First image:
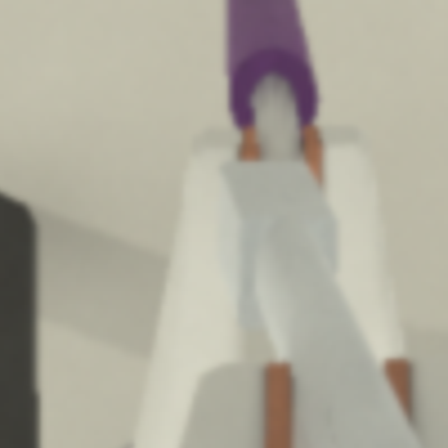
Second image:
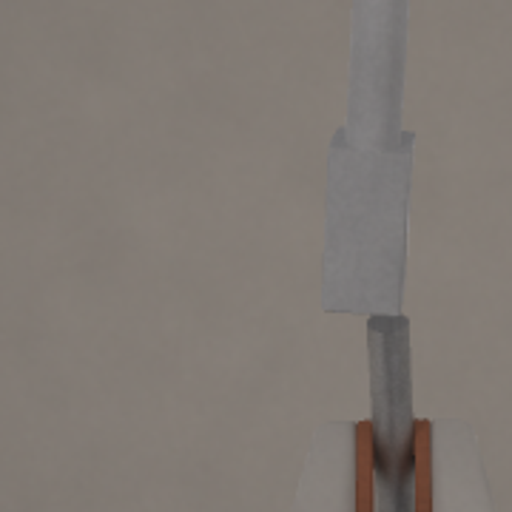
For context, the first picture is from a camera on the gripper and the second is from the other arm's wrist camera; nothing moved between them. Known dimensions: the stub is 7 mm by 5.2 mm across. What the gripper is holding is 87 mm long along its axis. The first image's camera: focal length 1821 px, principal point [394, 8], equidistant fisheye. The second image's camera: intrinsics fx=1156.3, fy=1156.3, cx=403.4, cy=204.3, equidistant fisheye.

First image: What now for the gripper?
Swing the held cover's back end 6° left, pivoting on its leading end. Roll it 4° counterclockwise, as seen from its back end. Shift the held cover 2.7 mm right. Then slide it straight on.
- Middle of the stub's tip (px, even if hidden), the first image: [285, 196]
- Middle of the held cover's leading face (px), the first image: [262, 212]
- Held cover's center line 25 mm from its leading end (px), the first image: [296, 292]
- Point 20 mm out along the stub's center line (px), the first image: [293, 253]
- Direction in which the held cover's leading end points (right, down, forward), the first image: [-0.19, -0.19, 0.96]
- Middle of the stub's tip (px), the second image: [387, 322]
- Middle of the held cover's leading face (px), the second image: [364, 298]
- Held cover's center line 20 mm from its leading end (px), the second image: [373, 136]
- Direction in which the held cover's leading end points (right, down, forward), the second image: [-0.06, 0.96, 0.28]
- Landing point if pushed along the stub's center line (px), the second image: [366, 325]
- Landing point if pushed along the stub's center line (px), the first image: [261, 203]
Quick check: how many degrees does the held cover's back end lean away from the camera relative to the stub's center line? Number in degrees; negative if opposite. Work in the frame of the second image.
-1
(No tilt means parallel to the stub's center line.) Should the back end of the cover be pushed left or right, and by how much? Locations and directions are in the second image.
Left, 6°
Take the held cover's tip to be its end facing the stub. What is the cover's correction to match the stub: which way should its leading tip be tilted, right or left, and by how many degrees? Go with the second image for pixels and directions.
Right, 6 degrees
